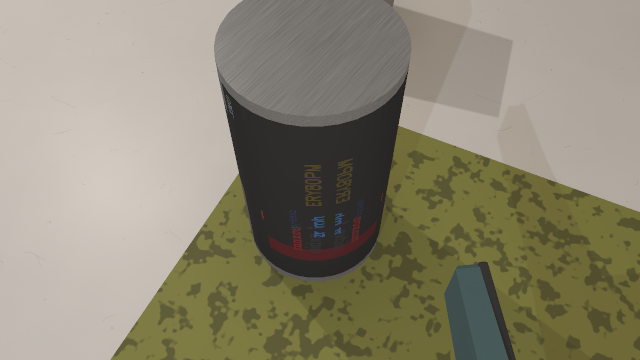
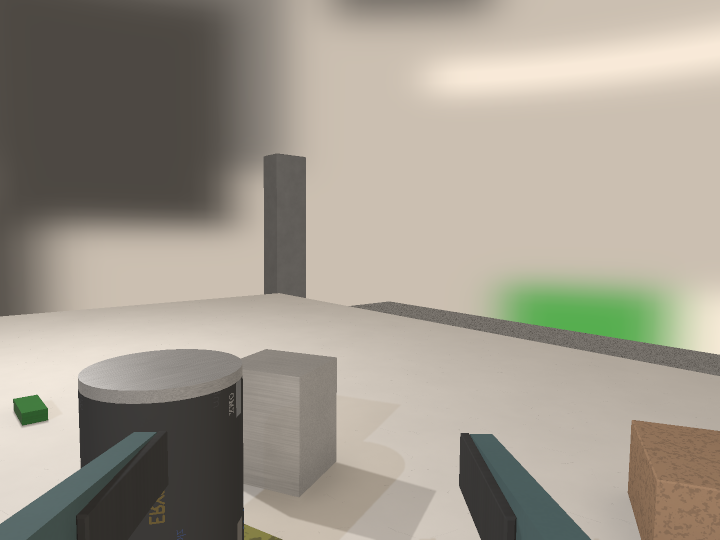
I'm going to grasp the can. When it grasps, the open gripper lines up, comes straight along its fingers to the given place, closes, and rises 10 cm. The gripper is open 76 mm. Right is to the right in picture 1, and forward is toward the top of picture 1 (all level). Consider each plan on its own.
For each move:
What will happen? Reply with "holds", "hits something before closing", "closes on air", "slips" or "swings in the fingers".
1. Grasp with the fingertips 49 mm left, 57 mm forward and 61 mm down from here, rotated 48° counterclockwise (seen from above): closes on air
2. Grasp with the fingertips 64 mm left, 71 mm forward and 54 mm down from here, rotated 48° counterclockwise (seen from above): slips
